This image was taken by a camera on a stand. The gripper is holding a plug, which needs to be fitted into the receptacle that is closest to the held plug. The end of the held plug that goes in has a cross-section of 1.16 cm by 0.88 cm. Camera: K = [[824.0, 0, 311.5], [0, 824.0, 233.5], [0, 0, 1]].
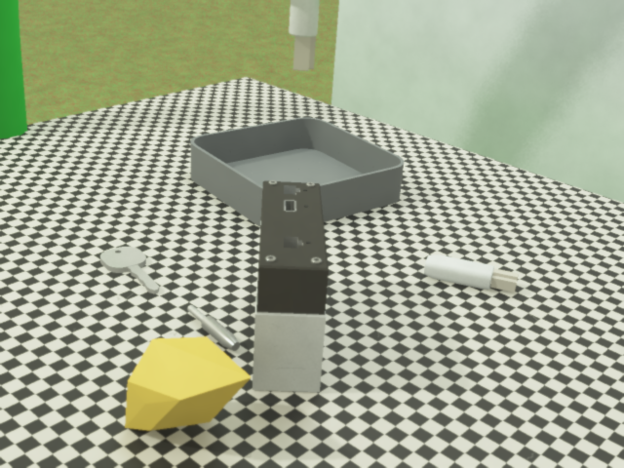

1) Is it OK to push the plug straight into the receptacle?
No. Turn the plug 2.2° counterclockwise, as seen from its back end. Then guide it straight in.

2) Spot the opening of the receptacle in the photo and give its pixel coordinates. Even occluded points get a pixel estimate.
(290,242)

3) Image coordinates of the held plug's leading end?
(301,67)

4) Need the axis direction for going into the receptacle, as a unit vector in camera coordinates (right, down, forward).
[-0.06, 0.89, 0.44]

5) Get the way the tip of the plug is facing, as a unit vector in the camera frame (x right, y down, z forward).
[-0.06, 0.89, 0.44]

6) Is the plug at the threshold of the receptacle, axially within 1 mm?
No

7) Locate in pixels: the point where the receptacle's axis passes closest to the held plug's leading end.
(301,67)

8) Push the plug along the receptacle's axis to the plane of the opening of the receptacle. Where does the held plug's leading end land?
(290,242)

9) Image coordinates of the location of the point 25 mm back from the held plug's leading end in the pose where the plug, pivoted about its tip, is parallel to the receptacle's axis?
(304,8)
